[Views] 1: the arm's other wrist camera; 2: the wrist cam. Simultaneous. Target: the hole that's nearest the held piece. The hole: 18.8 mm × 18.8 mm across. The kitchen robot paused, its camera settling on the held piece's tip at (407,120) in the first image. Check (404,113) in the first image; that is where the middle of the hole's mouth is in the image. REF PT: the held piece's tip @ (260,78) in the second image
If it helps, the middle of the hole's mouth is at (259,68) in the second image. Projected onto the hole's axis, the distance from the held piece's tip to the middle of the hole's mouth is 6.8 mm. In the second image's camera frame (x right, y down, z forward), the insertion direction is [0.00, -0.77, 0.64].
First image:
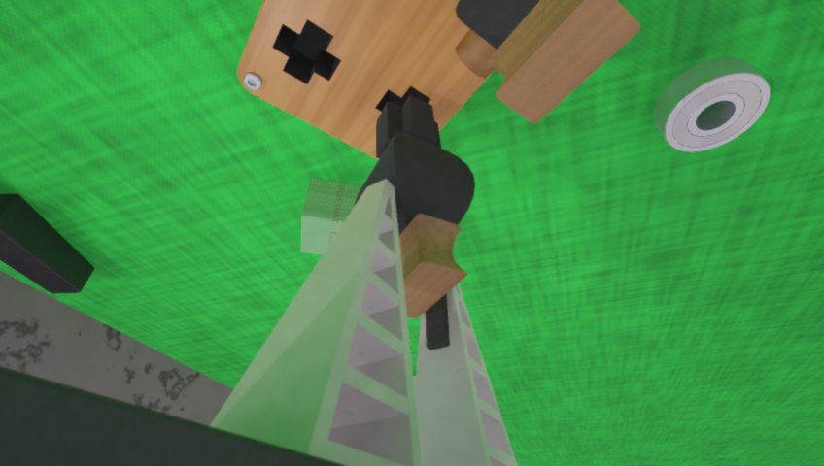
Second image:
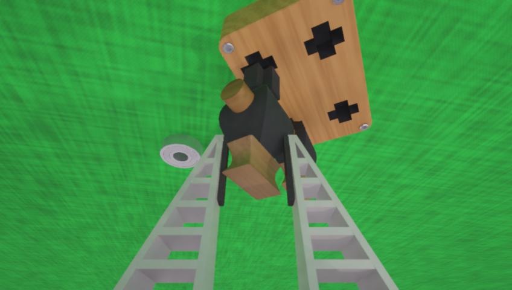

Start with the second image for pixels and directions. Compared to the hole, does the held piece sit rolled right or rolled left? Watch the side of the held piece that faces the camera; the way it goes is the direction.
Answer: Left
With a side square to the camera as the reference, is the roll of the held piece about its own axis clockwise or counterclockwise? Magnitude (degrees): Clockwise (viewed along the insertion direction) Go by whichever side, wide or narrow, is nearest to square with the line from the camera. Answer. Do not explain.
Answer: Counterclockwise, 34 degrees
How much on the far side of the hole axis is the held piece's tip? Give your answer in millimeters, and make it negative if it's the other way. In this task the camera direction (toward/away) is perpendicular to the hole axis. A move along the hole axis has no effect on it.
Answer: 2
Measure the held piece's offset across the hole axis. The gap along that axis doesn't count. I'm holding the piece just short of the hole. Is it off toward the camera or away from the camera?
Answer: It's off away from the camera.
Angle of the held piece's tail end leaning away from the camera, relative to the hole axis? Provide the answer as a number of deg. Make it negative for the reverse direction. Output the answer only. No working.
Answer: 1
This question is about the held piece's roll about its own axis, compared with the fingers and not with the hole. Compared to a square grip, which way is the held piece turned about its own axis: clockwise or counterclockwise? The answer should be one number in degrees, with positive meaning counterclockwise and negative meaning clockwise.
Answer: 32
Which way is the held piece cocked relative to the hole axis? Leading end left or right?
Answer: Right
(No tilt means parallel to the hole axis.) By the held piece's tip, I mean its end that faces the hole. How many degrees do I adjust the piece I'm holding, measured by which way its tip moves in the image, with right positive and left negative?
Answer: -3°
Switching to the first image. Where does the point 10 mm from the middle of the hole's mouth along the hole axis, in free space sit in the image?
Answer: (404,130)
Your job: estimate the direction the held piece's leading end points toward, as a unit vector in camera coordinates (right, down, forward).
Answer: [-0.05, -0.79, 0.61]
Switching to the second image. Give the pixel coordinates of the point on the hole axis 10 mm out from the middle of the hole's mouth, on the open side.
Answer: (259,79)
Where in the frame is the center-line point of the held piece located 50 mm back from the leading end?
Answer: (255,153)
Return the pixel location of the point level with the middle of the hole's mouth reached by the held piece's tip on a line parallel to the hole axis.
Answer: (260,70)
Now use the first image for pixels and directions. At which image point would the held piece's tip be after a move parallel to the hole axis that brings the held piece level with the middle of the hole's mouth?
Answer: (407,108)
